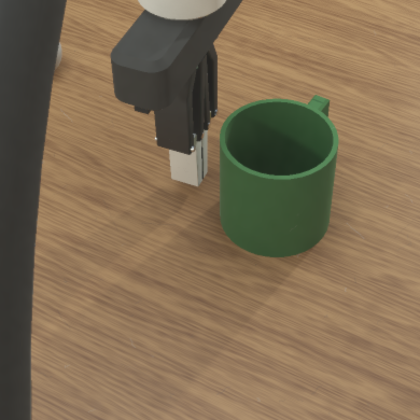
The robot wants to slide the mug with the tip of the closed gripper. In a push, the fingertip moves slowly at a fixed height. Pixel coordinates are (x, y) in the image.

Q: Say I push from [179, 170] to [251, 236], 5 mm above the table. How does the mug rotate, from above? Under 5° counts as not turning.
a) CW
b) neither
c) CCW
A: c
